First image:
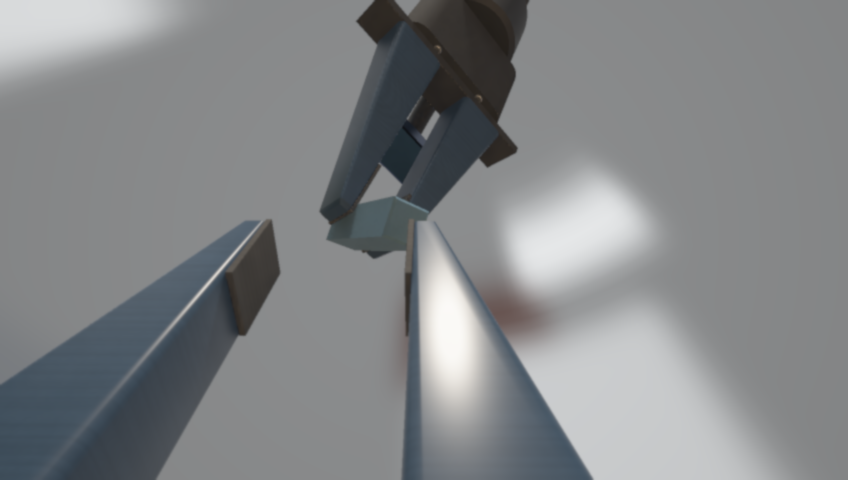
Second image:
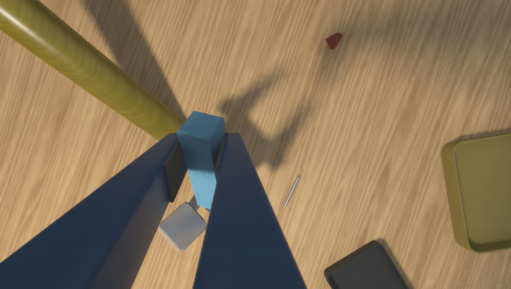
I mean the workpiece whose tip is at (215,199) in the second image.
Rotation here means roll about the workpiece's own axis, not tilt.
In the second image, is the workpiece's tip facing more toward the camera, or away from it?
Away

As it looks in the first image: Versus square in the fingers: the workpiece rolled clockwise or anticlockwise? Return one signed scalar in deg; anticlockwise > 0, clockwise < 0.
19
